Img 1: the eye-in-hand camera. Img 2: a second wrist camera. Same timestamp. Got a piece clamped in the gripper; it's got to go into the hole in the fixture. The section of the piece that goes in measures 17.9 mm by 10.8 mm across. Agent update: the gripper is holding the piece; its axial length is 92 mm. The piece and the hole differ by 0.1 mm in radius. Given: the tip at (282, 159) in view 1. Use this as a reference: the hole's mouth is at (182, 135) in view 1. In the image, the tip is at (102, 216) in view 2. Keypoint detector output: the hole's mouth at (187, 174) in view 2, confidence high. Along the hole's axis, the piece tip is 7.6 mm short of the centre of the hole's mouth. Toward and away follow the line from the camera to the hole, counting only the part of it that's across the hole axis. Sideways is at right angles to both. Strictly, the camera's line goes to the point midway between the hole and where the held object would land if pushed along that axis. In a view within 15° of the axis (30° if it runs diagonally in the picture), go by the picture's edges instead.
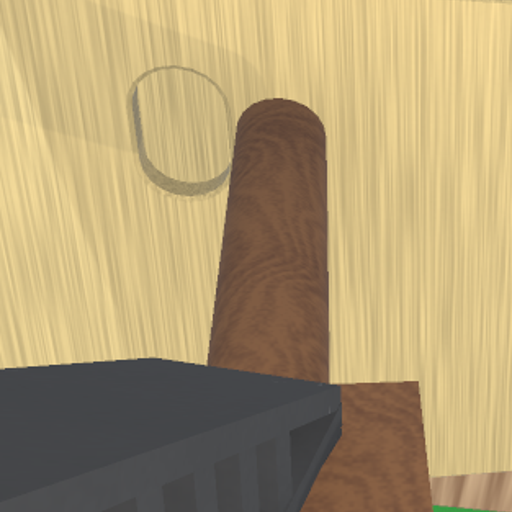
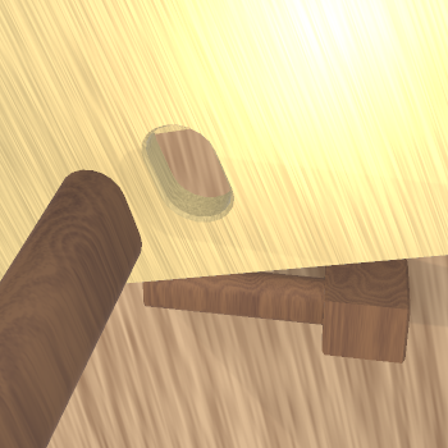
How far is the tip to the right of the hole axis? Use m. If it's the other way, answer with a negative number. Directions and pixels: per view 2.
-0.0097
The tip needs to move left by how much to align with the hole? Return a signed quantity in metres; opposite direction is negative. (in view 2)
-0.0097
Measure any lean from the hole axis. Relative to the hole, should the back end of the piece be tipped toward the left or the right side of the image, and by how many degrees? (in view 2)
Toward the right side, 3.3 degrees
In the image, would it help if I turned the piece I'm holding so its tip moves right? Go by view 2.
No
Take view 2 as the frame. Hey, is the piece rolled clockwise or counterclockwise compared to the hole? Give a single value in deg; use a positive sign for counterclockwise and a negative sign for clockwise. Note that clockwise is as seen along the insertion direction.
-1.4
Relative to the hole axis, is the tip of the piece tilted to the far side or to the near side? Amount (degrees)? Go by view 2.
far side, 3.7°
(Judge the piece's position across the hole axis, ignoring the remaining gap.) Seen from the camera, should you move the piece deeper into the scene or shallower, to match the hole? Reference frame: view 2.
Shallower
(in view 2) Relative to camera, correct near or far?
Near
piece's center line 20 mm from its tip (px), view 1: (278, 236)
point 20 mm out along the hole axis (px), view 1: (164, 197)
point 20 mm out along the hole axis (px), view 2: (153, 267)
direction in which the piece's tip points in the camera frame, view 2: [0.32, -0.42, 0.85]
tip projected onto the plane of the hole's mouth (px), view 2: (116, 184)
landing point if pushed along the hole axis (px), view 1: (284, 138)
